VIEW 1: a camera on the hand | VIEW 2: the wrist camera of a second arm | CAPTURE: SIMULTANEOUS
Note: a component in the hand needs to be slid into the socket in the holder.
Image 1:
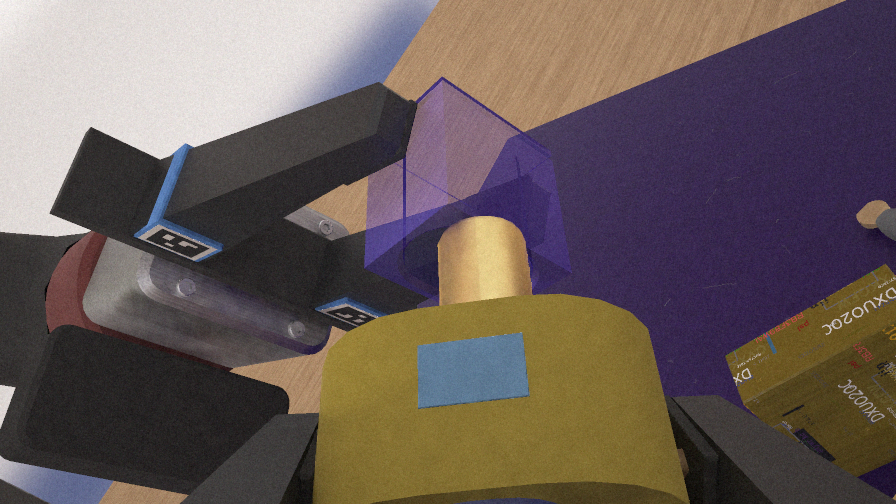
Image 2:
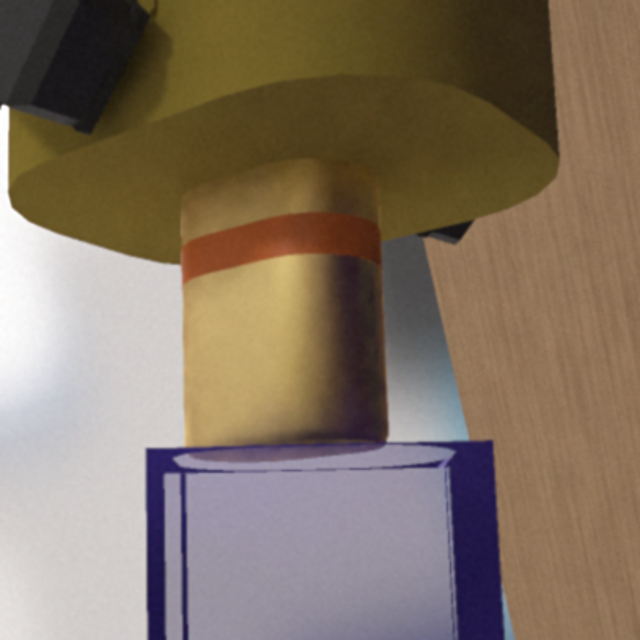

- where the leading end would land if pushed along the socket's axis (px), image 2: [285, 466]
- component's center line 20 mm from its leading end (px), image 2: [279, 256]
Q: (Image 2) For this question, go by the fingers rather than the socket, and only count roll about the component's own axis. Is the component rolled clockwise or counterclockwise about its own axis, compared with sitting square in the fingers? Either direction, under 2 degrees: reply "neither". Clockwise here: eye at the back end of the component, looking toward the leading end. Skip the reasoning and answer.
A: counterclockwise
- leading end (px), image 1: [484, 255]
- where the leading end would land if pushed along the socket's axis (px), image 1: [483, 248]
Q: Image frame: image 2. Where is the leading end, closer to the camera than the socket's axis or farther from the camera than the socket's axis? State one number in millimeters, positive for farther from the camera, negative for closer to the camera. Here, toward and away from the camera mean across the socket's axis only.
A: +6.0
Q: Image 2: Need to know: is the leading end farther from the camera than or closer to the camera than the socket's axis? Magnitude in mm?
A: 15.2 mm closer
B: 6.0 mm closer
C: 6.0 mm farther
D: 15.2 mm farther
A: C
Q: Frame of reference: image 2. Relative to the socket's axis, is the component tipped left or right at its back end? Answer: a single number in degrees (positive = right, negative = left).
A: 0
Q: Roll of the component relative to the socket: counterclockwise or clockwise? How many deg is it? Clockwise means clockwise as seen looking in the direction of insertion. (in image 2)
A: 38 degrees clockwise
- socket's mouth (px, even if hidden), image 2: [312, 458]
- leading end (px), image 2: [284, 451]
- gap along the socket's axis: 1.4 mm
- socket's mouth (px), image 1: [469, 270]
